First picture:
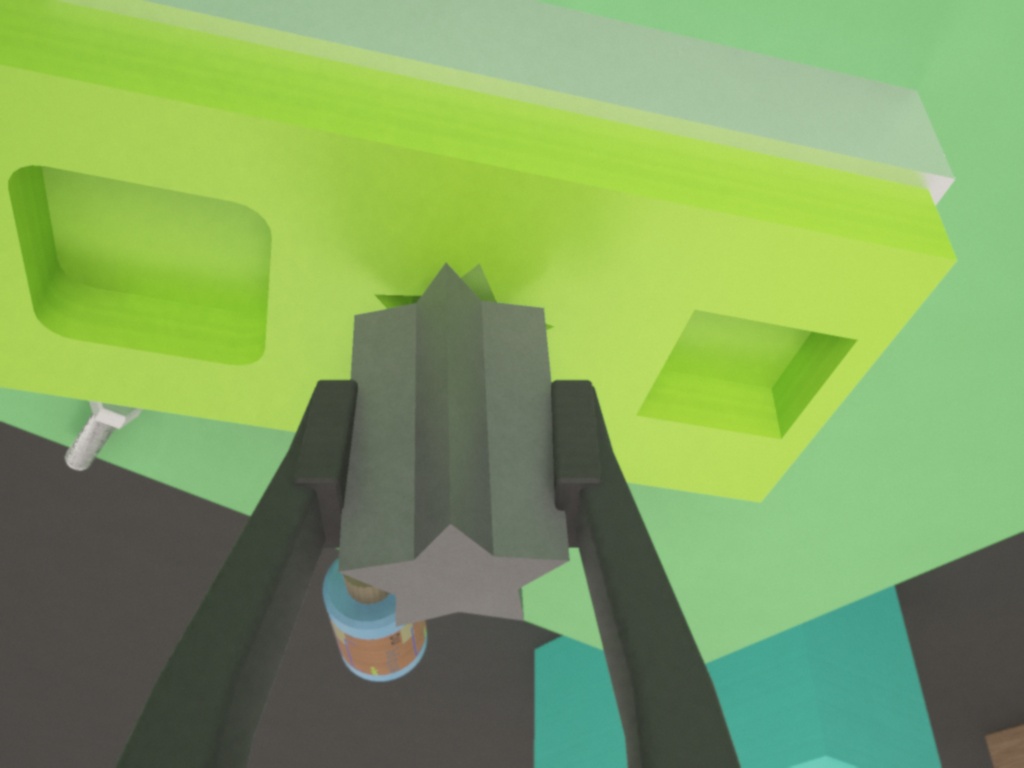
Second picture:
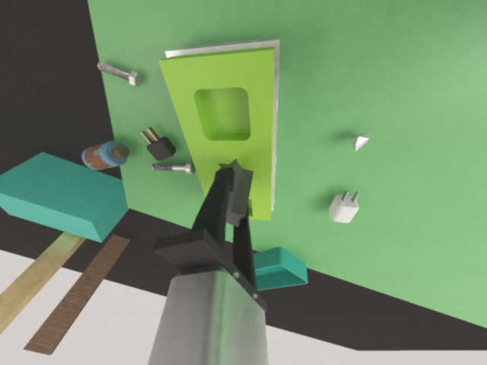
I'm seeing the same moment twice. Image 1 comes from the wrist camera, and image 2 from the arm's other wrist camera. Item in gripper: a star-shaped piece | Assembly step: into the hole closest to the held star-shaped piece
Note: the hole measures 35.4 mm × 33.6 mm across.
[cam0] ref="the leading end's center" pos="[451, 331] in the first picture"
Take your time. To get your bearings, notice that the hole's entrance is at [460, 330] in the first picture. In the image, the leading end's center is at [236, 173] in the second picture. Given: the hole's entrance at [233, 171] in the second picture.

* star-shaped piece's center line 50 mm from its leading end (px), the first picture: [455, 573]
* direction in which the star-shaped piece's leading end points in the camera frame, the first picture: [-0.05, -0.79, 0.62]
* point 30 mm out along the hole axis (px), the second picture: [226, 191]
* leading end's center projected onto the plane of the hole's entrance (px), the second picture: [238, 170]
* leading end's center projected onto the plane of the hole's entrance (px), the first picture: [452, 308]
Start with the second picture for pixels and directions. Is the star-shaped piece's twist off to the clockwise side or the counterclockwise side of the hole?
counterclockwise
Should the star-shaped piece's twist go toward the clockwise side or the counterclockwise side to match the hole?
clockwise
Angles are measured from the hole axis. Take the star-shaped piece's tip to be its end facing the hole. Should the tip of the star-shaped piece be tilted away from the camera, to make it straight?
Yes
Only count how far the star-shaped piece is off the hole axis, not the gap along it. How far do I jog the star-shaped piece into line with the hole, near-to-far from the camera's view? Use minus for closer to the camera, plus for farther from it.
+4 mm
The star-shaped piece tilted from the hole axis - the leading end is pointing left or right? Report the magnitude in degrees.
left, 1°
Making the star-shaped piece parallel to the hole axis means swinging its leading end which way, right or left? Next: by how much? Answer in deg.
right, 1°
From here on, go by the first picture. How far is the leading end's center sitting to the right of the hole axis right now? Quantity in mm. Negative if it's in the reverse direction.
-2
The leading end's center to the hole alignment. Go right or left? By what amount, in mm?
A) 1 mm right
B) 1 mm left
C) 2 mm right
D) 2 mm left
C
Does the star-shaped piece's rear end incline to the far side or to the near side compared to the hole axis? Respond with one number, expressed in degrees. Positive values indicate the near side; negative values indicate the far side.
-1
